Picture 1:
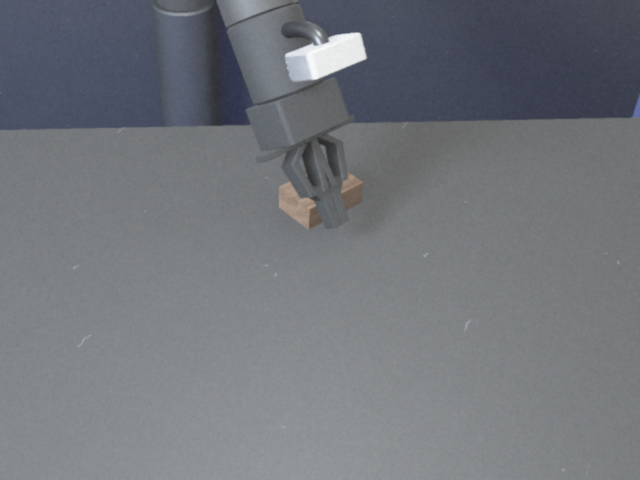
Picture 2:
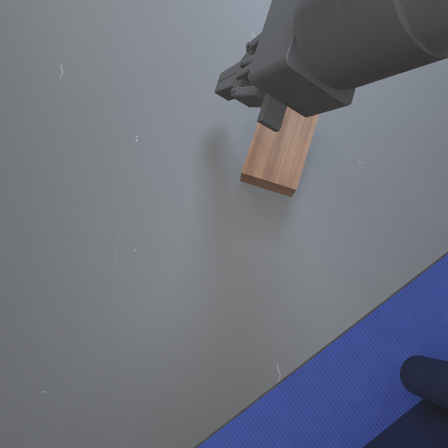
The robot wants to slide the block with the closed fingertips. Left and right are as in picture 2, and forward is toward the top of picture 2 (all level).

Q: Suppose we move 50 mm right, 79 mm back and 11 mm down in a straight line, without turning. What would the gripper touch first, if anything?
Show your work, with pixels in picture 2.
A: Path of the gripper's tip: [224, 87] to [283, 178]
Height above the table: 28 mm to 16 mm
After 34 mm, a finger hits the block at [254, 132].
Answer: The block
